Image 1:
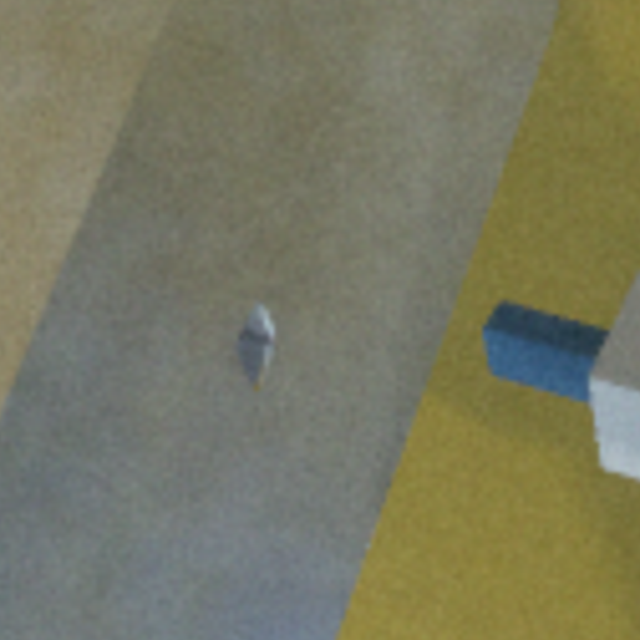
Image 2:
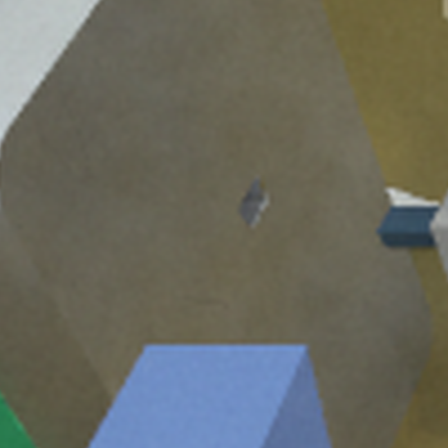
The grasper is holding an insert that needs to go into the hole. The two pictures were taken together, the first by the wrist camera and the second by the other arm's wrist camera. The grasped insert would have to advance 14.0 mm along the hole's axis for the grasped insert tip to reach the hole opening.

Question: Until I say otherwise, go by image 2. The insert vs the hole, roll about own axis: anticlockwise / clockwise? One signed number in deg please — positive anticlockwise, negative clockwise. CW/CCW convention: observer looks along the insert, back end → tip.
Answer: -7

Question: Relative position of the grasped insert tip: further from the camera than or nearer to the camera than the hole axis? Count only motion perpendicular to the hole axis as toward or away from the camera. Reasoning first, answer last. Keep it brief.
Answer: Image 2: tip at (387, 228), hole at (254, 203)
Image 1: tip at (495, 334), hole at (257, 345)
Let g be the gap along the axis, d the offset away from image 2's camera, and s the offset downward in image 2
s ≈ 1.8 mm
In image 2 it looks 13.8 mm out along the axis: 0.89 g + 0.46 d = 13.8
In image 1 it looks -3.4 mm across the axis (down is positive): -0.94 d - 0.34 s = -3.4
Solving: g = 14.0 mm, d = 3.0 mm
Answer: further

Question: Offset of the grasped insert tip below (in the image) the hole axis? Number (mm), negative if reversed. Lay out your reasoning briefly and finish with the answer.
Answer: Tip at (387, 228), hole at (254, 203)
Gap along the axis ≈ 14.0 mm
Pushed straight in, it lands at (267, 220)
Its miss has a component of 16.1 px toward the bottom of the picture
Scale that way ≈ 9.14 px/mm
Offset = 16.1 / 9.14 = 1.8 mm
Answer: 1.8

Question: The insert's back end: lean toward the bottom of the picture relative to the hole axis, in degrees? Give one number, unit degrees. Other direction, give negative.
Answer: -3
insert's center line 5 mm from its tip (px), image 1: (575, 357)
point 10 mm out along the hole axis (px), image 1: (415, 378)
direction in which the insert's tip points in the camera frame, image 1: [-0.92, -0.28, 0.27]
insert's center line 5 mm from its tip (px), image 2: (430, 228)
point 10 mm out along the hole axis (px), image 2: (341, 208)
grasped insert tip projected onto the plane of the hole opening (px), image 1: (272, 288)
